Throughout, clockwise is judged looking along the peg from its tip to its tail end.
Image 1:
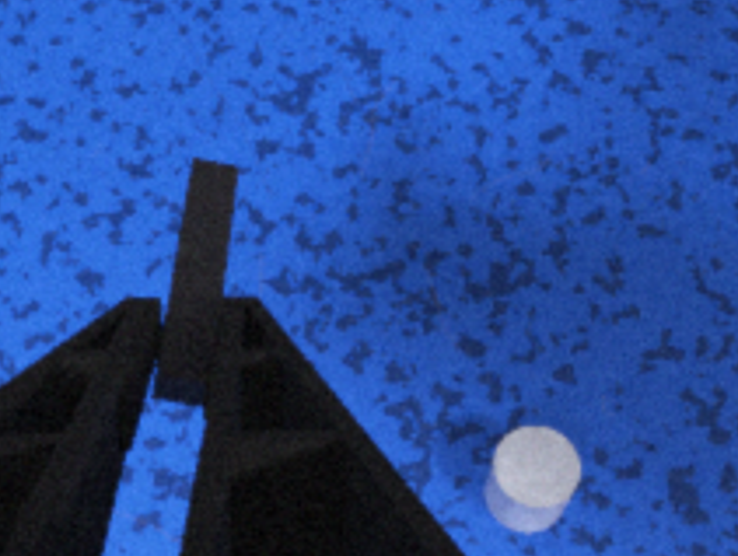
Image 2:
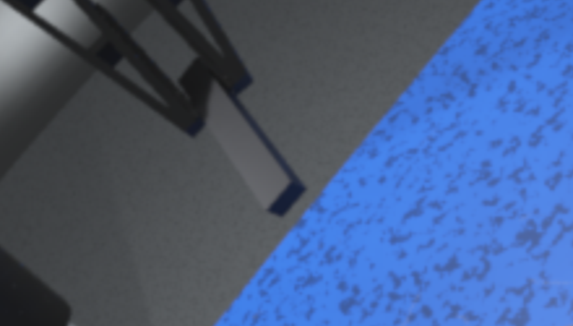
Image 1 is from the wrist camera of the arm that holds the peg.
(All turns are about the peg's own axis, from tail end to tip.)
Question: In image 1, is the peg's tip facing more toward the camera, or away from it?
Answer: Away
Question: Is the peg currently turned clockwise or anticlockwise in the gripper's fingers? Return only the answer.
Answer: Anticlockwise
